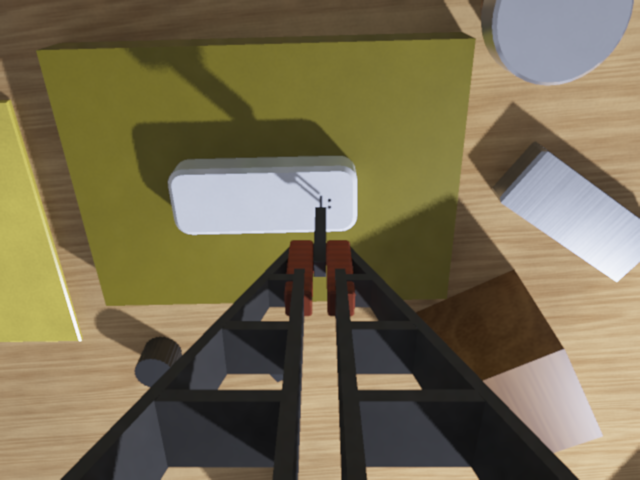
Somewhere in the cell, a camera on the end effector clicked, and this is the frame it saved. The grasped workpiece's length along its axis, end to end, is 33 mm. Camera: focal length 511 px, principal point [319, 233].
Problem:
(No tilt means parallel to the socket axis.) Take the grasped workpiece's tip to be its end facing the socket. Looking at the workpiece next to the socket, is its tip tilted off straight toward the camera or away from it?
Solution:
Its tip is tilted off toward the camera.
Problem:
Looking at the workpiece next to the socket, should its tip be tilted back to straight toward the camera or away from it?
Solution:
Its tip should be tilted back away from the camera.
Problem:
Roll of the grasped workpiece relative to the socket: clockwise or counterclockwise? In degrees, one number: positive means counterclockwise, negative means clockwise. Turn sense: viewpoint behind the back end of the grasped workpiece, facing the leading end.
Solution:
-1.5
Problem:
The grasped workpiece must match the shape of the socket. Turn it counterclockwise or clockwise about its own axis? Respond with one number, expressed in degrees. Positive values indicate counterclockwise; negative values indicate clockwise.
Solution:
1.5
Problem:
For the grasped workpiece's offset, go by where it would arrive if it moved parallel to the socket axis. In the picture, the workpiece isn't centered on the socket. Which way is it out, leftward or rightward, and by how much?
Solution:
Leftward, 3 mm
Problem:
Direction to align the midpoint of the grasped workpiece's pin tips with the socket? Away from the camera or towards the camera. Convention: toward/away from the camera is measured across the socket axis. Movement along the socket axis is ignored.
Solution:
Away
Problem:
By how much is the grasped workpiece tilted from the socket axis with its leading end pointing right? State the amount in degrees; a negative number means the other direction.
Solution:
1.2
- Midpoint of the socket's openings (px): [329, 203]
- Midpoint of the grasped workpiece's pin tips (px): [321, 199]
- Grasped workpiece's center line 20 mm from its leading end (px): [320, 239]
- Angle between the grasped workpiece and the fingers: 11.7°
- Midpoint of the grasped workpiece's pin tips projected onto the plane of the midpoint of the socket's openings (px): [321, 199]
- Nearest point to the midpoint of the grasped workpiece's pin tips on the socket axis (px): [329, 204]
